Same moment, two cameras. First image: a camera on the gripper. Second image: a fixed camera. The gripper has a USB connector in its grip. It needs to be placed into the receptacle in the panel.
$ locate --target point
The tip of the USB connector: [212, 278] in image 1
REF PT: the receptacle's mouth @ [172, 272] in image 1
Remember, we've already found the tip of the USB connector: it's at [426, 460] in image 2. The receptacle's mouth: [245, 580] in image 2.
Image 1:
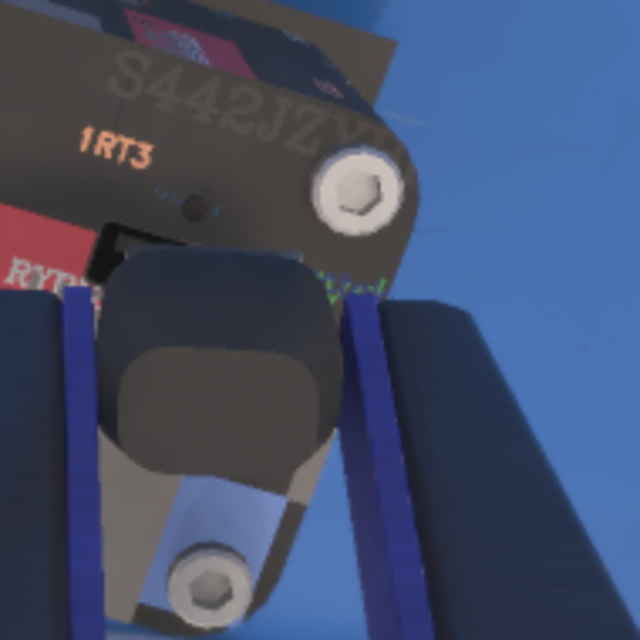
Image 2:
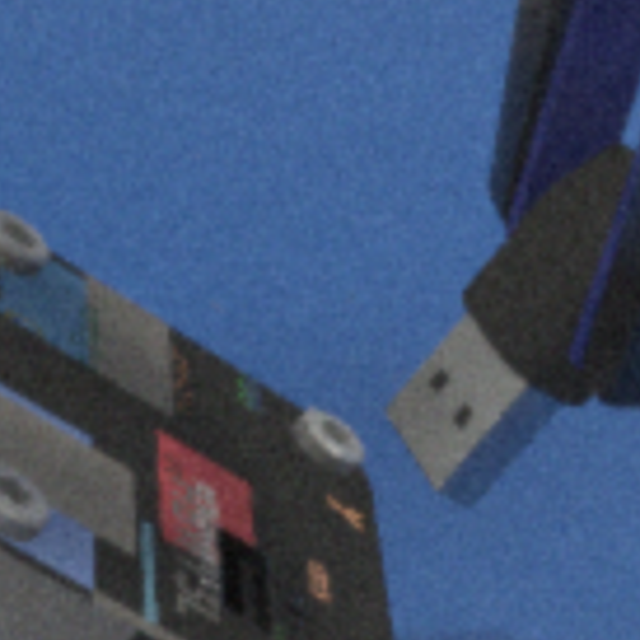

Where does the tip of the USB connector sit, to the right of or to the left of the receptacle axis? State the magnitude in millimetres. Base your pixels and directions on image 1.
2.6 mm right

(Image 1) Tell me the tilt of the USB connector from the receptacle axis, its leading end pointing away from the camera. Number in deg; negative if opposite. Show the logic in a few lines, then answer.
If it were straight, the USB connector would be seen about 17° from end-on
It's seen about 14° from end-on
Its tail end leans 17 - 14 = 3° nearer to the camera, so its leading end points further from the camera
Answer: 3

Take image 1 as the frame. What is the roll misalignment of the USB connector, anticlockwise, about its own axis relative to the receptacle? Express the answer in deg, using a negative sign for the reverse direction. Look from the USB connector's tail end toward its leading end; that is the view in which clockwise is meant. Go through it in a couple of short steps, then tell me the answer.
Across its leading end, its midline runs from [124, 273] to [300, 282]
Matched to the receptacle, that would run from [128, 251] to [295, 305]
So it's rolled about 16° anticlockwise
Answer: 16

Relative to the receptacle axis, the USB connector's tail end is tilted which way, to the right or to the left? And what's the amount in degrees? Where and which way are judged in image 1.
4° left

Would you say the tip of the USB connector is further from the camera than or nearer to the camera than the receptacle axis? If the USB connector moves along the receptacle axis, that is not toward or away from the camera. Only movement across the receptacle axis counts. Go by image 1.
Nearer

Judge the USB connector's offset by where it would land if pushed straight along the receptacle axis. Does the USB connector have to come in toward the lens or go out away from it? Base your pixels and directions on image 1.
out
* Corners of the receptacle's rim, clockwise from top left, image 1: [105, 219], [259, 265], [238, 325], [84, 279]
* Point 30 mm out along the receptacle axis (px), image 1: [213, 402]
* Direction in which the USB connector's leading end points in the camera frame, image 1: [0.08, -0.27, 0.96]
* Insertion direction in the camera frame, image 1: [-0.01, -0.31, 0.95]
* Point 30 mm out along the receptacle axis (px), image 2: [478, 327]
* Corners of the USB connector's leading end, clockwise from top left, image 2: [381, 409], [420, 430], [472, 511], [433, 491]
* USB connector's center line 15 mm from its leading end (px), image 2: [542, 325]
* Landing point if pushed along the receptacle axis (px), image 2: [291, 605]
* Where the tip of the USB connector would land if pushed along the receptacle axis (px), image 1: [188, 214]

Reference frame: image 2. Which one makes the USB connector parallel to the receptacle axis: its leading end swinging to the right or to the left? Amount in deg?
2° left

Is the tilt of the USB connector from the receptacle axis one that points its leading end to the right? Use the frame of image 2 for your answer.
Yes
